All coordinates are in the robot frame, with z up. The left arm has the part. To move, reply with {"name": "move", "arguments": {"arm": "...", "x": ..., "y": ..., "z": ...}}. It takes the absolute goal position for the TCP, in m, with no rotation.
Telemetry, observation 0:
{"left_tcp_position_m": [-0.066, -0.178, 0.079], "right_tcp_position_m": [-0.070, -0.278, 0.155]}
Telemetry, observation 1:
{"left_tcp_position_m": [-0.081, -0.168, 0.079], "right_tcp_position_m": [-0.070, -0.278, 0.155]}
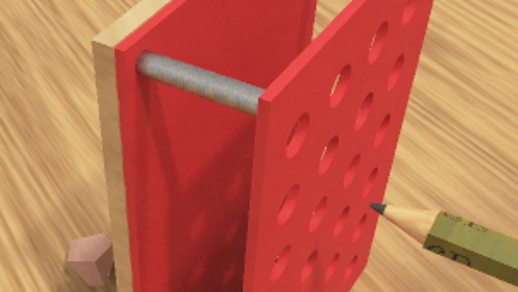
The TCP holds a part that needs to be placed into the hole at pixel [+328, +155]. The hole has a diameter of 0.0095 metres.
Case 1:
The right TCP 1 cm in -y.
{"name": "move", "arguments": {"arm": "right", "x": -0.070, "y": -0.288, "z": 0.155}}

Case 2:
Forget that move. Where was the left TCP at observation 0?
[-0.066, -0.178, 0.079]
